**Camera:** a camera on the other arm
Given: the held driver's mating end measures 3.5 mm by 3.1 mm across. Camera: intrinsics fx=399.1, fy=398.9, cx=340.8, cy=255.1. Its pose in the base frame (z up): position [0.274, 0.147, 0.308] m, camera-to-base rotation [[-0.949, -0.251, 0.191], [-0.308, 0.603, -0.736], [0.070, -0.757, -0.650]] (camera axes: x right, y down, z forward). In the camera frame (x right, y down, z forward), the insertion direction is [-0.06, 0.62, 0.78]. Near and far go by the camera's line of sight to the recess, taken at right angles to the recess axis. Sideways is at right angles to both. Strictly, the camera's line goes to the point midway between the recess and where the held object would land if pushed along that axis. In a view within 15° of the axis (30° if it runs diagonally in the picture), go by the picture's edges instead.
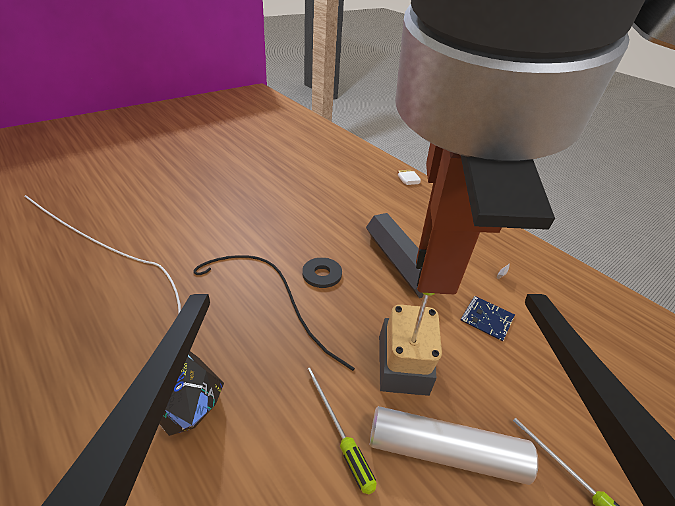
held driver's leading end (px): [413, 340]
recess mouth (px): [414, 340]
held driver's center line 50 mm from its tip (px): [423, 305]
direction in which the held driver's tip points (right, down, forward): [0.01, 0.64, 0.77]
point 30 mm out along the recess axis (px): [422, 321]
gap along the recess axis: 1.4 mm
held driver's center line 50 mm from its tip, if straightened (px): [428, 306]
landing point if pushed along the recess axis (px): [413, 341]
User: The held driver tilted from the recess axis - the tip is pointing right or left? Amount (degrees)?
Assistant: right, 4°
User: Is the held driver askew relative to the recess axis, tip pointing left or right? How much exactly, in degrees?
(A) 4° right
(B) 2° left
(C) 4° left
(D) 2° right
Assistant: A
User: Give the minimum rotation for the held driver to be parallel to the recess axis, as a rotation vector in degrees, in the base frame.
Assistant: [0, -4, 1]
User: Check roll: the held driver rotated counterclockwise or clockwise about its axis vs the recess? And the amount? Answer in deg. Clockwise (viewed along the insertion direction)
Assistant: Unclear from this view: somewhere between 29° clockwise and 30° counterclockwise. A closer look or another angle would help.
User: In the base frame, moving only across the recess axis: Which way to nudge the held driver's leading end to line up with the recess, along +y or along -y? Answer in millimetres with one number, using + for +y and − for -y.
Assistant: -0.8
